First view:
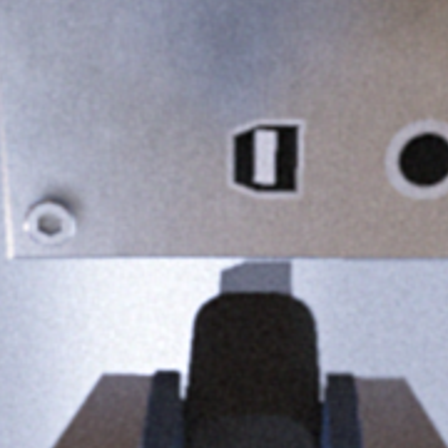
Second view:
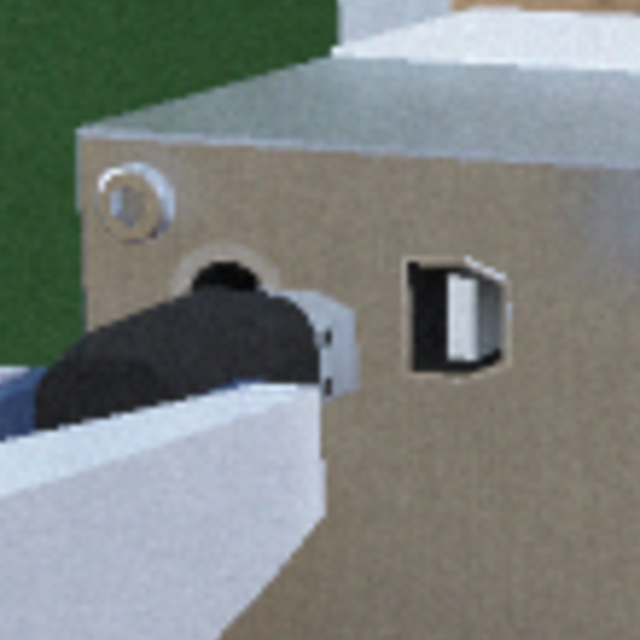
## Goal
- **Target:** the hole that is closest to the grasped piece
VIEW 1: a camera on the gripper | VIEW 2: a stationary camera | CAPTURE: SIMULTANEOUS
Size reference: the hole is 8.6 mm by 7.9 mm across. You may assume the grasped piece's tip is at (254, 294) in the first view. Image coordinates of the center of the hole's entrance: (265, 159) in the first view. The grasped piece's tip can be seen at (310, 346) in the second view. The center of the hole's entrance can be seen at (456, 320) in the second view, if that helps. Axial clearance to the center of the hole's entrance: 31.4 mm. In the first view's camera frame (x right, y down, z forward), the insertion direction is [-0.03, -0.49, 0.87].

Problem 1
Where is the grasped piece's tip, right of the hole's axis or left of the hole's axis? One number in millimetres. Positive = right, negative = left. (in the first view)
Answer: -2.4
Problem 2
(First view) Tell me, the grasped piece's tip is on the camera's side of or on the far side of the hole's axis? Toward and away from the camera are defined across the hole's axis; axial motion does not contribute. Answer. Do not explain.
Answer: far side
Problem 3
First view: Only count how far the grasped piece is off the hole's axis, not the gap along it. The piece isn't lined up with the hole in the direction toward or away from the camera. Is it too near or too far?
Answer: Too far
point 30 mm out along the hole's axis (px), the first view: (275, 257)
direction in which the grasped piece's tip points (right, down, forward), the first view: [0.01, -0.49, 0.87]
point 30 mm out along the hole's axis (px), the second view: (292, 388)
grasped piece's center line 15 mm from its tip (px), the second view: (226, 383)
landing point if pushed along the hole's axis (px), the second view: (480, 277)
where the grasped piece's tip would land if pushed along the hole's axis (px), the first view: (247, 187)
